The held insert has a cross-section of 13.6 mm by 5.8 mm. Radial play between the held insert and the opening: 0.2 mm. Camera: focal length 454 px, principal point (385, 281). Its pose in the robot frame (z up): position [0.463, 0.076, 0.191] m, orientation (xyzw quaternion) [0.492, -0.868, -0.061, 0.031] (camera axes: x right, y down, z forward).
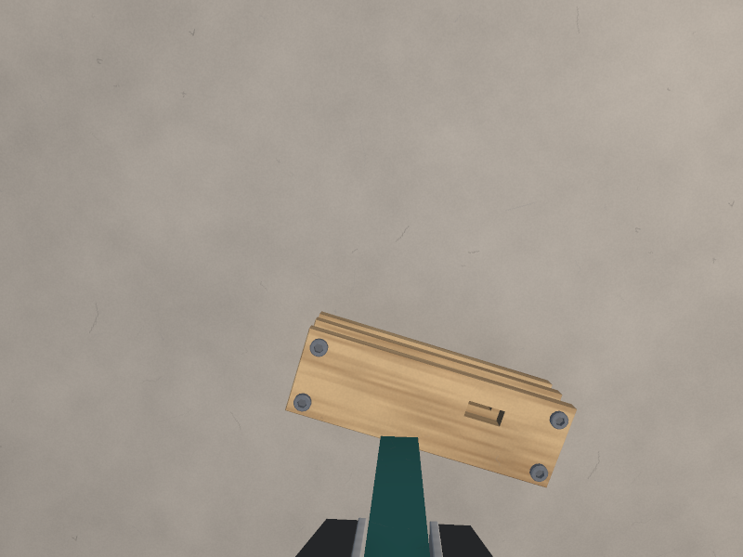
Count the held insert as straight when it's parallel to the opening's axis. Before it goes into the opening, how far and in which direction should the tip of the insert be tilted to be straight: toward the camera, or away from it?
8° toward the camera
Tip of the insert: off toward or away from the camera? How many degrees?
Away, 8°
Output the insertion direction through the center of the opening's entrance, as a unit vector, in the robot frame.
[0.00, 0.00, -1.00]
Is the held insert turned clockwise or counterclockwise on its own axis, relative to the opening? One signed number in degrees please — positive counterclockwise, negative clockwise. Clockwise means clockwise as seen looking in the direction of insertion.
16
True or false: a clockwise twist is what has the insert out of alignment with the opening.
False
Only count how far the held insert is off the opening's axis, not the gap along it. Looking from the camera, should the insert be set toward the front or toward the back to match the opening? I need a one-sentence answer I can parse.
It should be set toward the front.
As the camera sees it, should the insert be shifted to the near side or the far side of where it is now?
the near side
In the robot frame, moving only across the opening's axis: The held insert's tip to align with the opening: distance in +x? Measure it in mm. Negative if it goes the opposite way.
-8.2
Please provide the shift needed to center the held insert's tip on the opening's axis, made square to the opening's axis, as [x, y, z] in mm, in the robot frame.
[-8.2, -32.0, 0.0]
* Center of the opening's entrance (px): (484, 413)
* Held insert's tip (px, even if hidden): (399, 443)
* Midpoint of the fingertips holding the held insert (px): (397, 544)
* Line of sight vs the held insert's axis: 20°
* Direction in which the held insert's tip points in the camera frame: [0.04, 0.00, 1.00]
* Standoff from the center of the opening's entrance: 4.7 mm
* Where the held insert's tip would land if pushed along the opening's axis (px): (398, 437)
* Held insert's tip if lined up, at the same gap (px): (487, 419)
